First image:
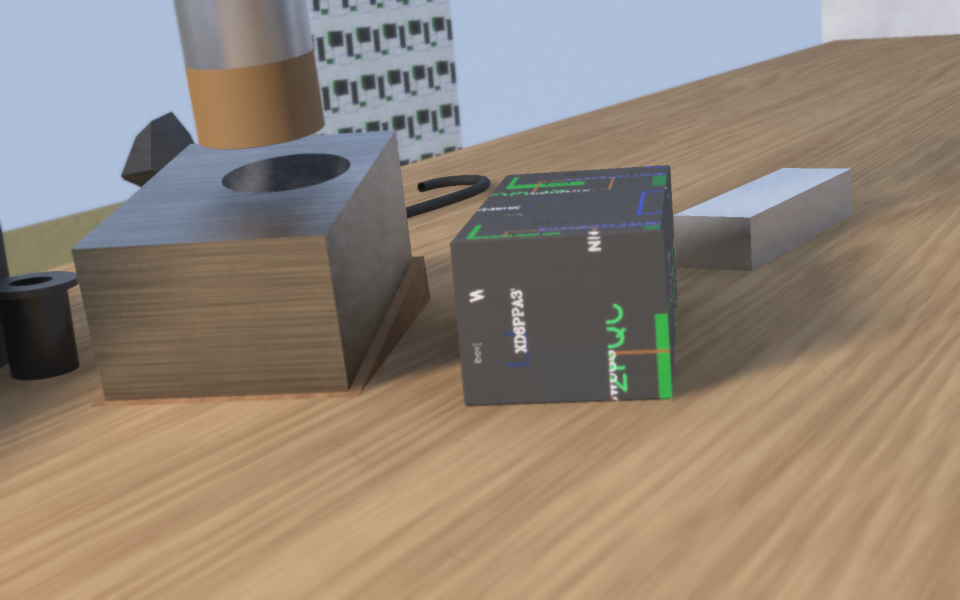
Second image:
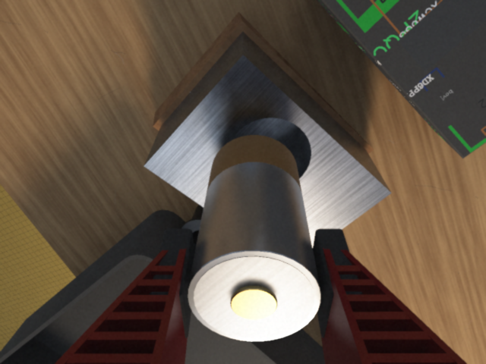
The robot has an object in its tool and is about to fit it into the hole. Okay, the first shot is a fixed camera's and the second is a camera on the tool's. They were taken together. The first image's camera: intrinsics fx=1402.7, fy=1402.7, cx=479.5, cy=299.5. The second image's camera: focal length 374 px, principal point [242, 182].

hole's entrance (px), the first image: [286, 172]
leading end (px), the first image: [262, 133]
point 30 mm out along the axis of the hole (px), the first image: [267, 58]
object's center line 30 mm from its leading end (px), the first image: [243, 17]
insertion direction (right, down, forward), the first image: [0.10, 0.92, 0.37]
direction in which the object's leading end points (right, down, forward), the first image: [0.11, 0.93, 0.34]
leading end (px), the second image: [254, 173]
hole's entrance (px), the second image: [269, 156]
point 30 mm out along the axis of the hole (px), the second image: [275, 200]
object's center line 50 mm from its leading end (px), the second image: [253, 268]
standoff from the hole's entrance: 10 mm
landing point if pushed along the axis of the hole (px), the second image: [253, 160]
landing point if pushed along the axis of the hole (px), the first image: [268, 169]
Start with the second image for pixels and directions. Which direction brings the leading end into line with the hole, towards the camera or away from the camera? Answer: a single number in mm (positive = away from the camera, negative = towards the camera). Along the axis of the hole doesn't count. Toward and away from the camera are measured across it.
-1
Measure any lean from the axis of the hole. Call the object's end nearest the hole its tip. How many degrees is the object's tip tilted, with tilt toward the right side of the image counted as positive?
1.7°
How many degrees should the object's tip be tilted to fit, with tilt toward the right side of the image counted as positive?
-1.7°
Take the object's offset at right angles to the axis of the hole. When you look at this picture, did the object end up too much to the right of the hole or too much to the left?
left
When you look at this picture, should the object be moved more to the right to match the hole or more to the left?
right
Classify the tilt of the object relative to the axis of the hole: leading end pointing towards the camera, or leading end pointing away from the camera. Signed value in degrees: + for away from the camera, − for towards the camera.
1.0
